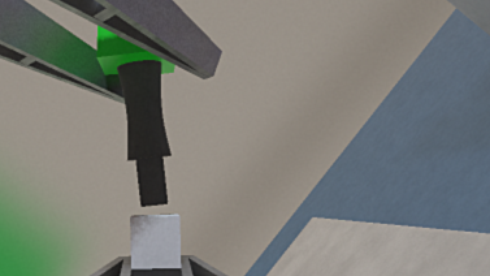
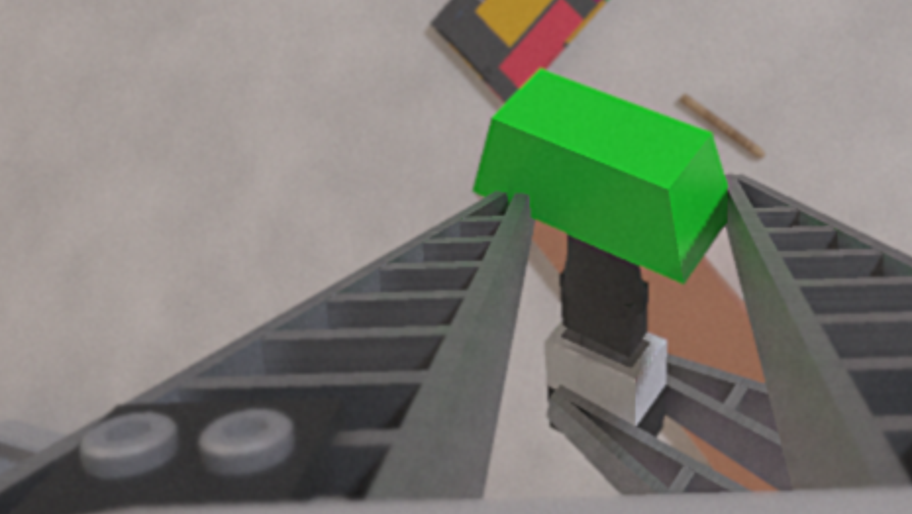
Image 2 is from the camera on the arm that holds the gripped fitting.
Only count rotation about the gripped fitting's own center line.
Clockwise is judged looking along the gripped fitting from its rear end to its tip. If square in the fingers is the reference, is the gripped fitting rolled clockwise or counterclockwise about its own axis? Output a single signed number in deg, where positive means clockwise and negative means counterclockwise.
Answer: 31
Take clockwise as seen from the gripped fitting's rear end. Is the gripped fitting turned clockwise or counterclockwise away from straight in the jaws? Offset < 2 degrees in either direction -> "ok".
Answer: Clockwise
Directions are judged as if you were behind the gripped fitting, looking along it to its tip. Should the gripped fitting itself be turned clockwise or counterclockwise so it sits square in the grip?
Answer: Counterclockwise
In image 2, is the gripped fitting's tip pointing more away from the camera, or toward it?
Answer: Away
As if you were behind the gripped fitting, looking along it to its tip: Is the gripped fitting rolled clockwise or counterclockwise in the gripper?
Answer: Clockwise
